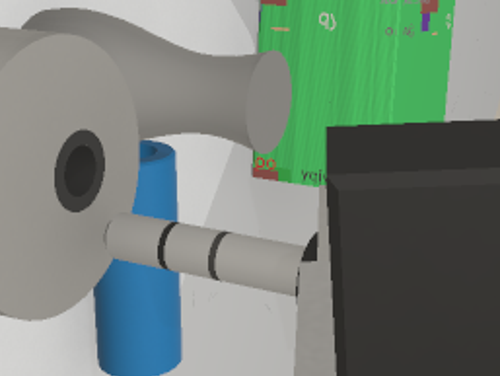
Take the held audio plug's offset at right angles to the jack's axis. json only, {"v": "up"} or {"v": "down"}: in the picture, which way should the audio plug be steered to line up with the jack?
{"v": "up"}

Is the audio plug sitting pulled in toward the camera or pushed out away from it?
Pushed out away from the camera, 6.2 mm.

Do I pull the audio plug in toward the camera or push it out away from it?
Pull it in toward the camera, 6.2 mm.
